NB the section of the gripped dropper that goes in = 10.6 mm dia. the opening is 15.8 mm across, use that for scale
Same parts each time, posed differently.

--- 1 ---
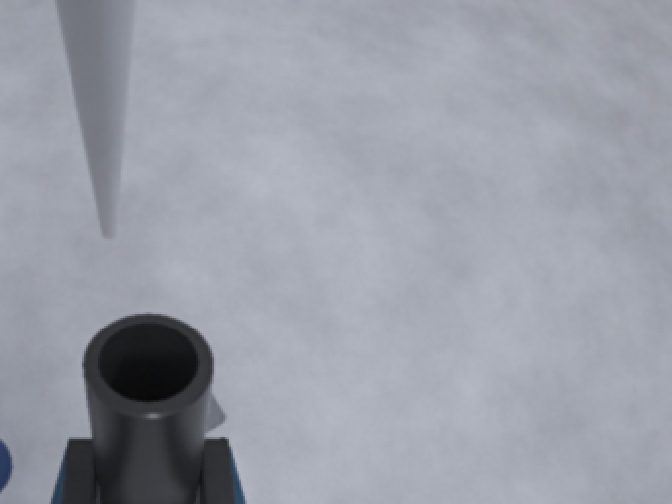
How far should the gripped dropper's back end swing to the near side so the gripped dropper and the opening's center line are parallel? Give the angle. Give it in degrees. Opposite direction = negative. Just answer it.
0
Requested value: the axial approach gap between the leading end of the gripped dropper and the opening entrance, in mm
23.1 mm

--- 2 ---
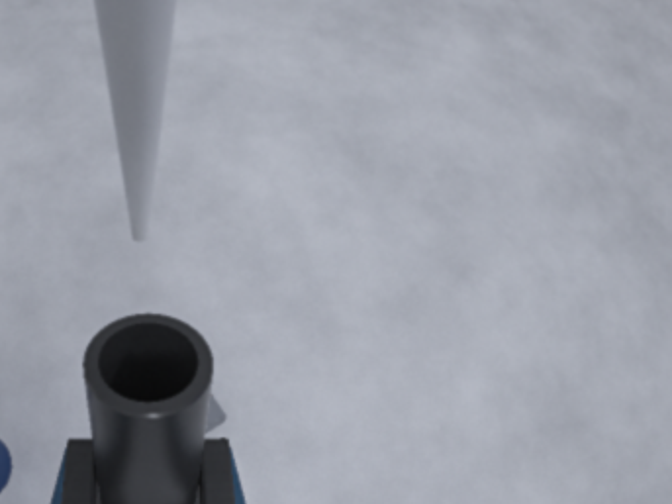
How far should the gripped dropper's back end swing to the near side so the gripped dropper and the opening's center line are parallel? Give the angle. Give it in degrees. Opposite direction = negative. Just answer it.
0
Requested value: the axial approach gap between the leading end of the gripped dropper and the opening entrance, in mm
24.0 mm

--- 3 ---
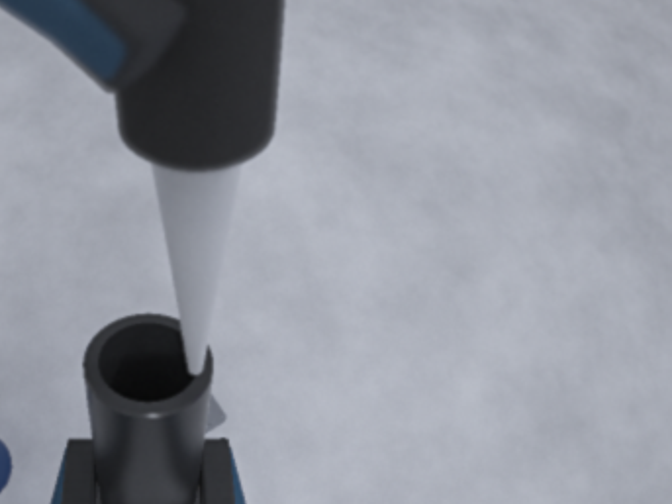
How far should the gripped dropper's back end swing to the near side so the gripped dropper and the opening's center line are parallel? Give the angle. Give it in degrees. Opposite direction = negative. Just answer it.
-4
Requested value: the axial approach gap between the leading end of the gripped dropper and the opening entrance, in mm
0.2 mm

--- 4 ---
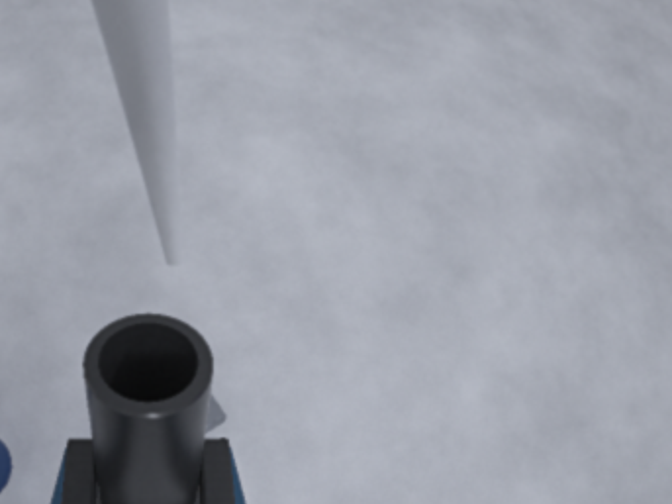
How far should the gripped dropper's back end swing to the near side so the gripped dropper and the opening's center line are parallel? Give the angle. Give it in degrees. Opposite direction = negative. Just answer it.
18
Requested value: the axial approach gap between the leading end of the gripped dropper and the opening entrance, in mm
23.8 mm

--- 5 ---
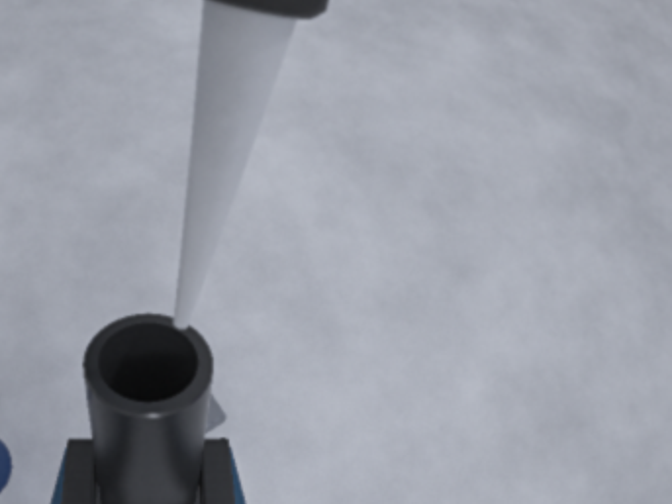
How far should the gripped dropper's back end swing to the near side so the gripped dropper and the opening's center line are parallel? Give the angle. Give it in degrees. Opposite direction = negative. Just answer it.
12
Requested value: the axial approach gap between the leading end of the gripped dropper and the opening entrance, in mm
11.7 mm

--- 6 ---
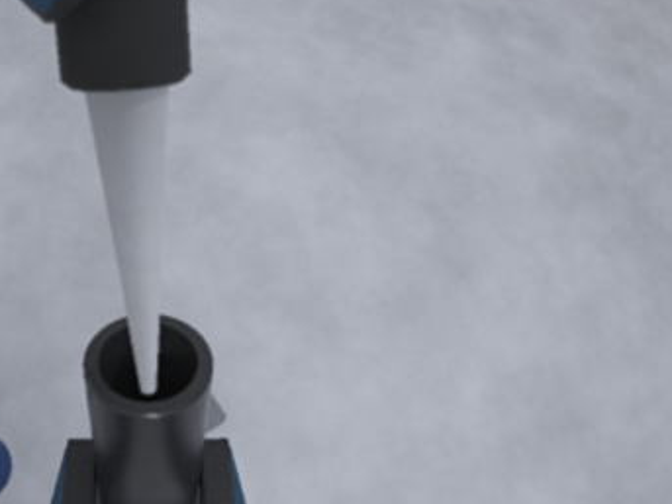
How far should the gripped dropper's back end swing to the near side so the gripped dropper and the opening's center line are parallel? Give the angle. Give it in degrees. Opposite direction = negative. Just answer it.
21
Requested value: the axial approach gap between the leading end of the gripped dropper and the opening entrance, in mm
0.5 mm

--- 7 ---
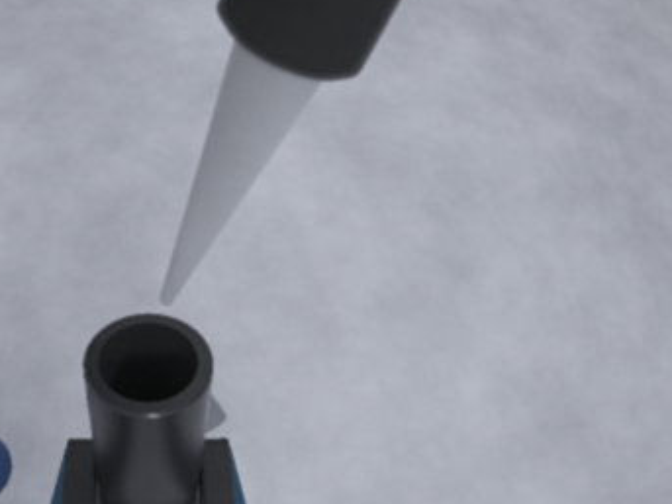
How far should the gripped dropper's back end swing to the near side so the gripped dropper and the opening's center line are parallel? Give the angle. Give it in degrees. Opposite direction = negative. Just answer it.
-4
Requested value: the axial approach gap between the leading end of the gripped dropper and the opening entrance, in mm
10.4 mm

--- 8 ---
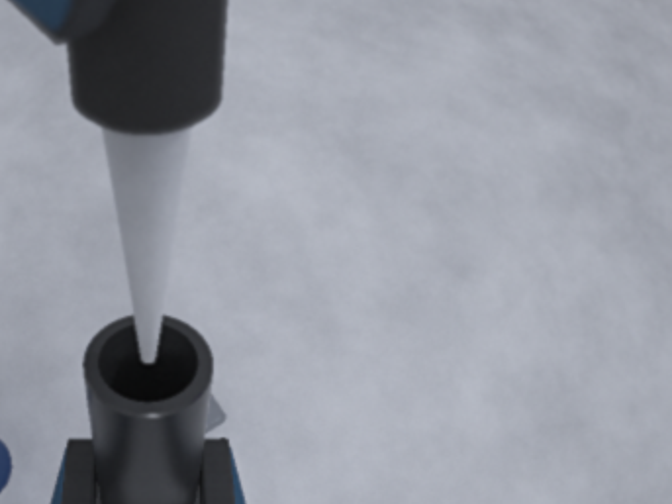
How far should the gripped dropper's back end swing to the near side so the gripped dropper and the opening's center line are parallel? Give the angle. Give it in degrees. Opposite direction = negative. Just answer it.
0
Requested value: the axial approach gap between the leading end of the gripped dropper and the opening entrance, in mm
0.8 mm
